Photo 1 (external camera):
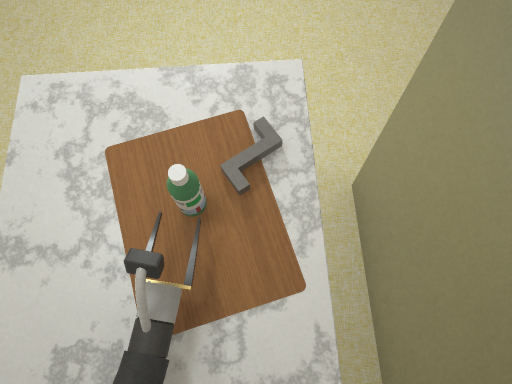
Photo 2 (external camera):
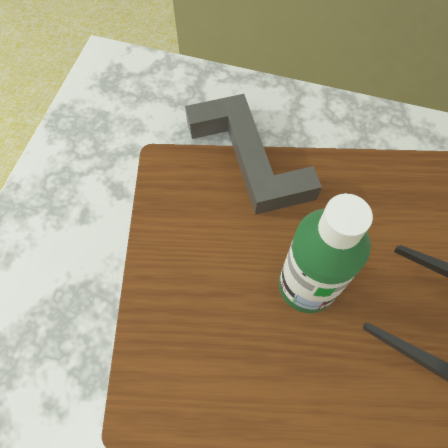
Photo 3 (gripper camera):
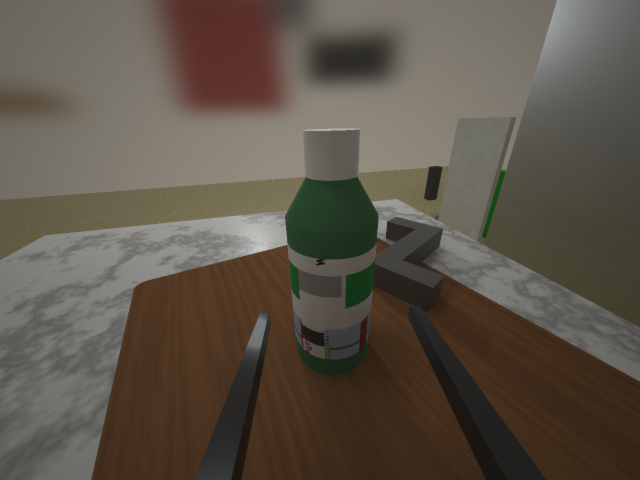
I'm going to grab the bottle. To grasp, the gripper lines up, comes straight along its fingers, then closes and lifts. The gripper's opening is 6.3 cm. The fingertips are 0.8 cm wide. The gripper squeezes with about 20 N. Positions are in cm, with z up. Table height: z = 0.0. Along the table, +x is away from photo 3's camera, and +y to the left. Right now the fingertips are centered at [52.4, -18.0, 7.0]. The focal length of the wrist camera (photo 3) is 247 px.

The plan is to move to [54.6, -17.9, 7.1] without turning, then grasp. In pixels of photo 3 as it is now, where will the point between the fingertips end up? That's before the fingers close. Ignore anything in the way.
[334, 282]

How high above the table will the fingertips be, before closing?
7.1 cm

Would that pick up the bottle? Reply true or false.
false

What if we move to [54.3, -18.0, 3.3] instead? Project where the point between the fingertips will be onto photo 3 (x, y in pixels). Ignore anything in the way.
[336, 337]

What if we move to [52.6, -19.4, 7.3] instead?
[370, 305]

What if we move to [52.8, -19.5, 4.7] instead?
[367, 341]

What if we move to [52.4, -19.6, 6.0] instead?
[373, 329]
